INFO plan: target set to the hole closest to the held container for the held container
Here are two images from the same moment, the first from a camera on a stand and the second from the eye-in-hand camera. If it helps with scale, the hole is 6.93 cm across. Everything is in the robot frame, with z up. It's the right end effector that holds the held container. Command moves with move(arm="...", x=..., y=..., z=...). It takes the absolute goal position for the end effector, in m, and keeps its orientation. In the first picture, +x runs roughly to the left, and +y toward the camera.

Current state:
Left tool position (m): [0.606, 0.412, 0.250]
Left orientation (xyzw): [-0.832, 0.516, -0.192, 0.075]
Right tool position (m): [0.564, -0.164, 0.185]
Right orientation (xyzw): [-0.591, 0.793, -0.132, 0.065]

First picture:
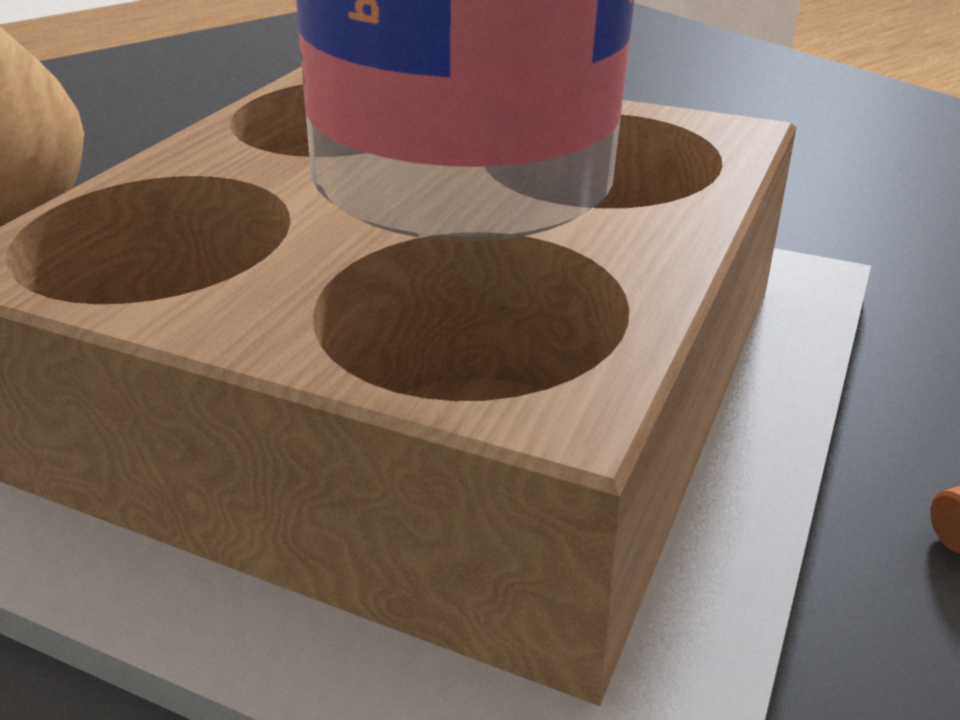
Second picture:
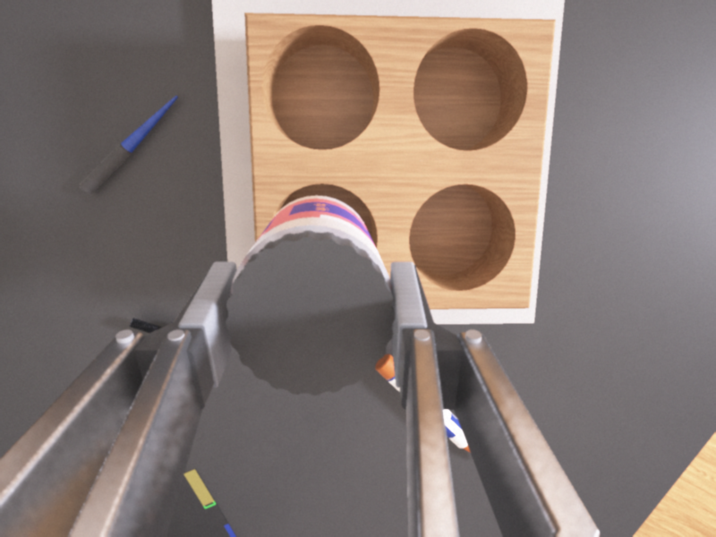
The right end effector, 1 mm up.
move(arm="right", x=0.564, y=-0.164, z=0.186)
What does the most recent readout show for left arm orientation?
[-0.832, 0.516, -0.192, 0.075]
